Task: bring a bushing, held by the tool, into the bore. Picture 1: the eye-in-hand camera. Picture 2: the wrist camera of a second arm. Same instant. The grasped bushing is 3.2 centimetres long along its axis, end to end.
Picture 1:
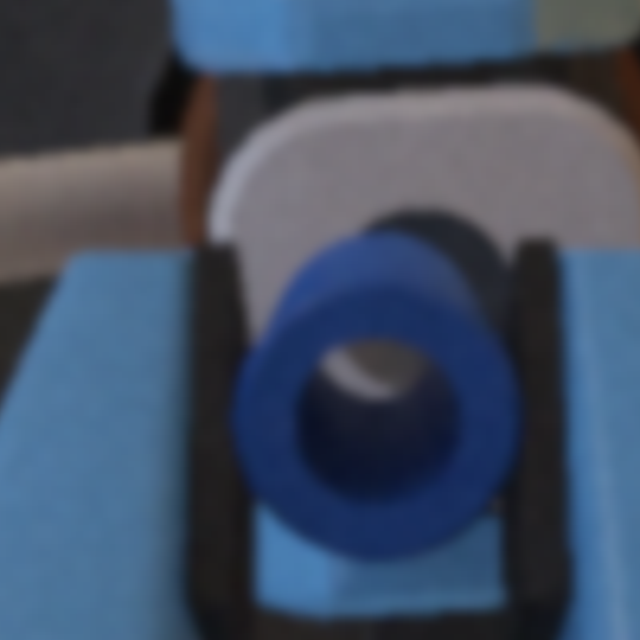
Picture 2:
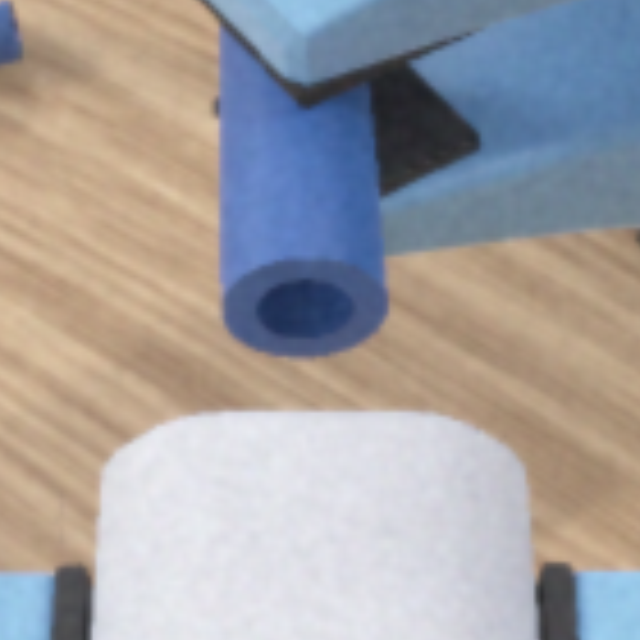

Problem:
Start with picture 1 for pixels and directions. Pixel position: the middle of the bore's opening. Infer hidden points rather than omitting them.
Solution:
[422, 301]
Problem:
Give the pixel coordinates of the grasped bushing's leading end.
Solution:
[377, 336]
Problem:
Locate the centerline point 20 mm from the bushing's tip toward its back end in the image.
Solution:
[377, 384]
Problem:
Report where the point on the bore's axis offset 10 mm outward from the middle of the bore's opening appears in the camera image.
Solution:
[422, 323]
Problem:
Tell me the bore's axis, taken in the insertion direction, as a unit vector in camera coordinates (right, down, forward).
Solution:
[0.05, -0.17, 0.99]
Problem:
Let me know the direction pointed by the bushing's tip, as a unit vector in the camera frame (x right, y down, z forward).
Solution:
[0.03, -0.13, 0.99]
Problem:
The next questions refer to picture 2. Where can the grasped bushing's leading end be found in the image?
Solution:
[304, 310]
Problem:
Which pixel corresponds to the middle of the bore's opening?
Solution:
[305, 506]
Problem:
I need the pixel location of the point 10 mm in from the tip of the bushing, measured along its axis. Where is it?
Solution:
[299, 199]
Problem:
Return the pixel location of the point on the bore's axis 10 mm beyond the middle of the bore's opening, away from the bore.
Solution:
[305, 376]
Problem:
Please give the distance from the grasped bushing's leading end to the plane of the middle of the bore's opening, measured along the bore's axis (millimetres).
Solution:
13.7
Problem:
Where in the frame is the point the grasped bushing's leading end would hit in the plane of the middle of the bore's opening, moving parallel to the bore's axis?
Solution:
[305, 487]
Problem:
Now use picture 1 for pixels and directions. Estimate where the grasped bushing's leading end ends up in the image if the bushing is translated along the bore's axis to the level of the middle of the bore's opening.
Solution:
[381, 304]
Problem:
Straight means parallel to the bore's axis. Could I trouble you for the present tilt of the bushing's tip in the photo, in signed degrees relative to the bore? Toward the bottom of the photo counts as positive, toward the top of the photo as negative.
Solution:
+2°
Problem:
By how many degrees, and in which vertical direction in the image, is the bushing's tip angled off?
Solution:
2° down
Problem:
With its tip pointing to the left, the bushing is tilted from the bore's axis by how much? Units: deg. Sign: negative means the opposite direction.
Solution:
+1
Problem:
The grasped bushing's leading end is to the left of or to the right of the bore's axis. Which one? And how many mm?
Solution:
2.5 mm left
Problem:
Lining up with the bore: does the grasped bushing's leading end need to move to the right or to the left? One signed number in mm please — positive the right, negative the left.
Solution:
+2.5
